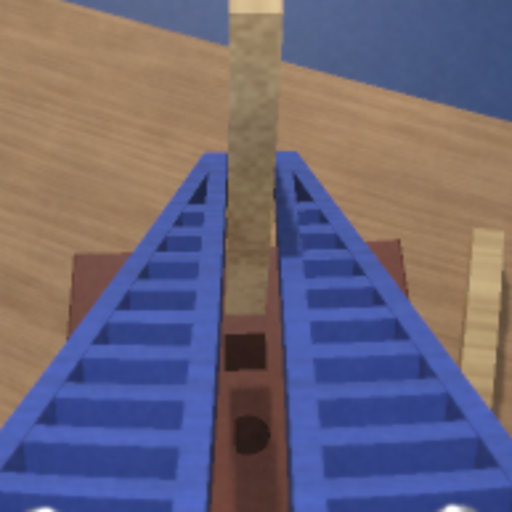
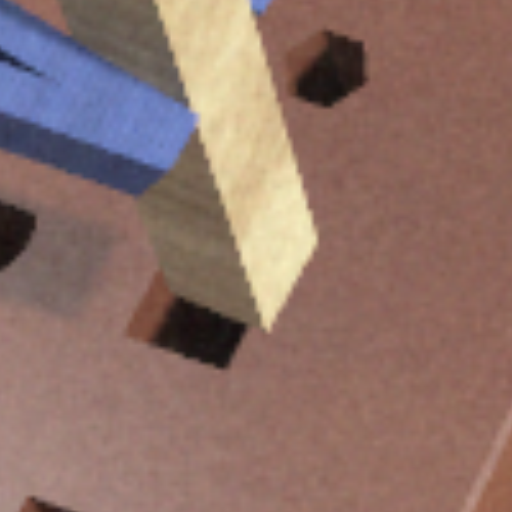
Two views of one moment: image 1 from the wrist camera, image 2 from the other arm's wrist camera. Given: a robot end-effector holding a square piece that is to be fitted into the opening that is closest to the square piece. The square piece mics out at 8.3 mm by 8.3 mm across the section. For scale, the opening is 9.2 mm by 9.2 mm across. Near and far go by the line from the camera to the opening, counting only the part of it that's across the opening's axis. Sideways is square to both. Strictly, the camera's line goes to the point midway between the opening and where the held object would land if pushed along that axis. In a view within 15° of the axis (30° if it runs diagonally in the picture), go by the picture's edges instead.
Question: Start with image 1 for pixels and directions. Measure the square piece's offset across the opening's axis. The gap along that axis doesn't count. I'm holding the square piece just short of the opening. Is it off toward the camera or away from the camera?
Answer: It's off away from the camera.
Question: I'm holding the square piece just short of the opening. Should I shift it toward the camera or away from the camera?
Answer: I should shift it toward the camera.
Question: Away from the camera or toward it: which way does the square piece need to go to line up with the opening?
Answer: toward
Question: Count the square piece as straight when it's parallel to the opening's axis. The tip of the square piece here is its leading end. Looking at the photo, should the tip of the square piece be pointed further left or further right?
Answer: It should be pointed further right.
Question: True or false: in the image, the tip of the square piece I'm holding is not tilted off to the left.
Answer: False
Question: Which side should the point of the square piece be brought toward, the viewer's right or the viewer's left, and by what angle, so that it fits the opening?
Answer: The viewer's right, 1.9°
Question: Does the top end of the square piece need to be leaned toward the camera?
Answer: Yes
